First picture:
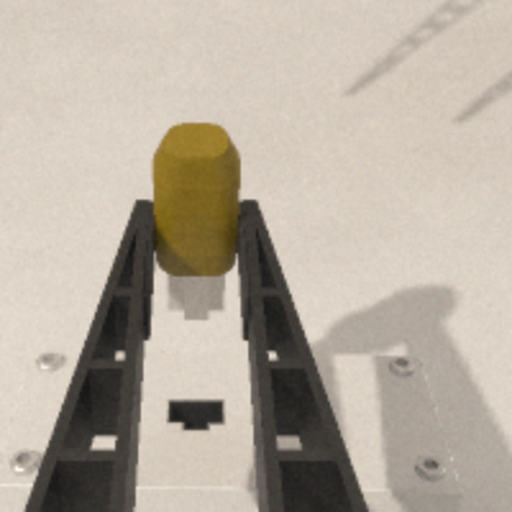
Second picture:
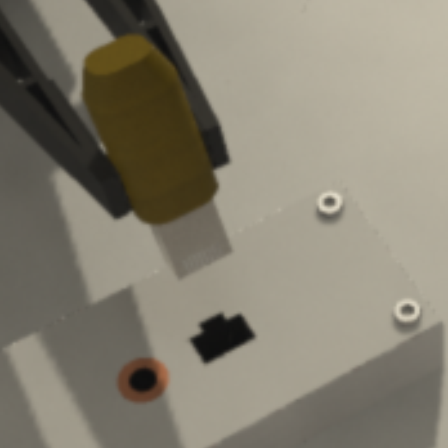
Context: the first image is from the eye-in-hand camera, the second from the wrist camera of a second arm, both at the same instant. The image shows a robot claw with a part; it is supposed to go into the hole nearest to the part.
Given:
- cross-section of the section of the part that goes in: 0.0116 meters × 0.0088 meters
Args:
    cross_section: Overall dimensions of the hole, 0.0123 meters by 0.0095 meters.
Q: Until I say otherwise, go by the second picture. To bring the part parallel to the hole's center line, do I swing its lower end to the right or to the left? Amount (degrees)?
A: 5° left
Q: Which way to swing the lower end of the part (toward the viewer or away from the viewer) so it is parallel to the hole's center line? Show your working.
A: If it were straight, the part would be seen about 35° from end-on
It's seen about 52° from end-on
Its tail end leans 52 - 35 = 17° away from the viewer, so its lower end points toward the viewer
Final answer: away
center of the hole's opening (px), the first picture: (196, 411)
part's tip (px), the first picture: (196, 299)
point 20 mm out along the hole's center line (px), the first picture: (196, 339)
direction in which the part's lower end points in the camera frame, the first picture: [0.00, 0.74, 0.67]
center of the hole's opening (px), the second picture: (223, 338)
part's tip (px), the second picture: (199, 257)
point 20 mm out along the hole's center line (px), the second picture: (208, 287)
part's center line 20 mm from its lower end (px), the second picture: (166, 176)
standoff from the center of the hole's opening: 30.3 mm
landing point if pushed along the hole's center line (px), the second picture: (222, 338)
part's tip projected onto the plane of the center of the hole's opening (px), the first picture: (195, 411)
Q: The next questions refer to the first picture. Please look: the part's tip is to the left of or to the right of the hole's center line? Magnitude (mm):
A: 0.0 mm
